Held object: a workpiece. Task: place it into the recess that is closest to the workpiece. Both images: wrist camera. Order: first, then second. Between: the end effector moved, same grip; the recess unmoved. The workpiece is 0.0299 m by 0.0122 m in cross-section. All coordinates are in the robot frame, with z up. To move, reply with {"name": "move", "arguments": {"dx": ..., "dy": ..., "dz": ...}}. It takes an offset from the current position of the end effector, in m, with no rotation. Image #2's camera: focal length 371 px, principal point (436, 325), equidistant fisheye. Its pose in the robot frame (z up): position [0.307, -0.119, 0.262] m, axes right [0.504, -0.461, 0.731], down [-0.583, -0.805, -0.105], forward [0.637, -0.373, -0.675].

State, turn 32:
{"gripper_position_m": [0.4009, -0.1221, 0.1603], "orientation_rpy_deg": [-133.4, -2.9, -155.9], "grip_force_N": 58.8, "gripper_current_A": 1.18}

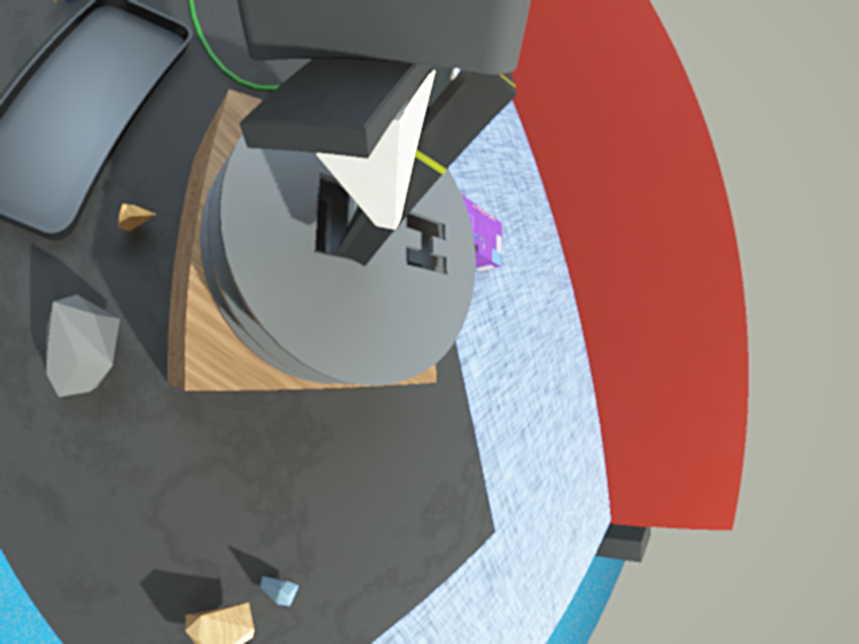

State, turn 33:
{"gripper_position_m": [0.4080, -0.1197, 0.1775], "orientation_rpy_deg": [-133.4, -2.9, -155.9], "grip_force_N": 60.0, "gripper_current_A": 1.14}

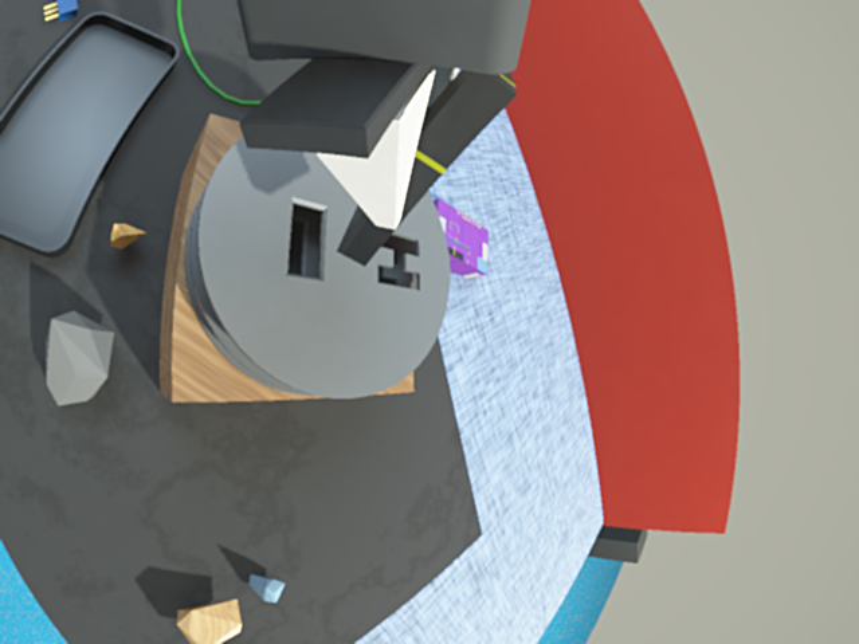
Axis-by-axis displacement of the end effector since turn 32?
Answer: [0.0071, 0.0024, 0.0172]

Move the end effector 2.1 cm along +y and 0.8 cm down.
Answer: {"name": "move", "arguments": {"dx": 0.0000, "dy": 0.0210, "dz": -0.0080}}
